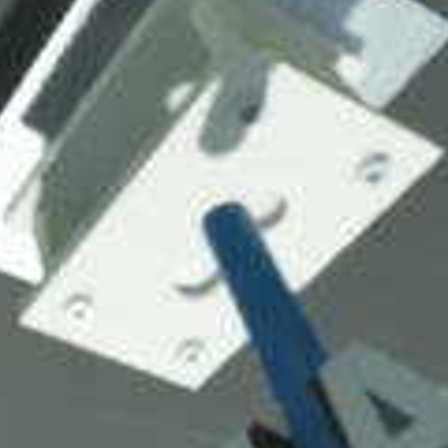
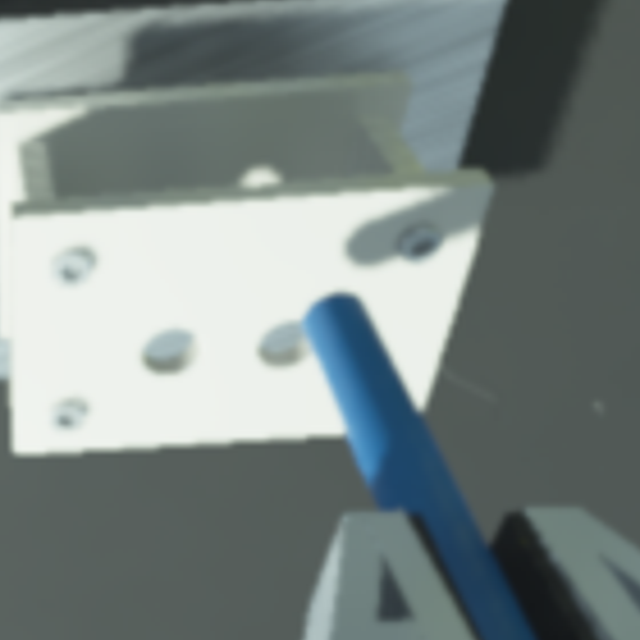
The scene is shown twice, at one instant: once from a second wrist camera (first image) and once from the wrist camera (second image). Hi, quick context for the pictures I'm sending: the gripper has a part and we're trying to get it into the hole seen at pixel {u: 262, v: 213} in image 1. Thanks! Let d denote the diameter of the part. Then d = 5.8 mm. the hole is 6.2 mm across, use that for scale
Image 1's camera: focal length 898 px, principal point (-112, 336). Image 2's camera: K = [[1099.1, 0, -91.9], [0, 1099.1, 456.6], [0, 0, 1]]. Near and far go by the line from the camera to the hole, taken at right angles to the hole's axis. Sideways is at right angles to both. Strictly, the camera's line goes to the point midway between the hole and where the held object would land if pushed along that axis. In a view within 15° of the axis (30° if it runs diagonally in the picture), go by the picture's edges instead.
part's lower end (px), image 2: (334, 316)
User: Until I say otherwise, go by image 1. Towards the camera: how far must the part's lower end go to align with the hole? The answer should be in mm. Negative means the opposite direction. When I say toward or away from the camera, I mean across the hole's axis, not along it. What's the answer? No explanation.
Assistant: -8
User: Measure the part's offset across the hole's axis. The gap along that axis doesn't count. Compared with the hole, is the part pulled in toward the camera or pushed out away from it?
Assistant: Pulled in
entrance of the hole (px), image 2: (288, 345)
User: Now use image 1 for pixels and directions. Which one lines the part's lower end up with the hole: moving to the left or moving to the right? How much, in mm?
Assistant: 4 mm right
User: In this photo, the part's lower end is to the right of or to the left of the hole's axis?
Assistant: left
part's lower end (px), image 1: (225, 221)
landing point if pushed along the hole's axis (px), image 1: (205, 181)
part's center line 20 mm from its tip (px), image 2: (405, 471)
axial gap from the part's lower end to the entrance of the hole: 8 mm
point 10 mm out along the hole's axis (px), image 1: (291, 264)
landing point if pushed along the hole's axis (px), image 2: (309, 267)
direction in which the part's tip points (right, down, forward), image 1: [-0.02, -0.70, 0.72]
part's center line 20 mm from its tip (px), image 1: (286, 348)
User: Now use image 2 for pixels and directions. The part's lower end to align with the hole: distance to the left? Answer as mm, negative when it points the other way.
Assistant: 5
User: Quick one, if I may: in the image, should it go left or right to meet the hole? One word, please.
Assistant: left
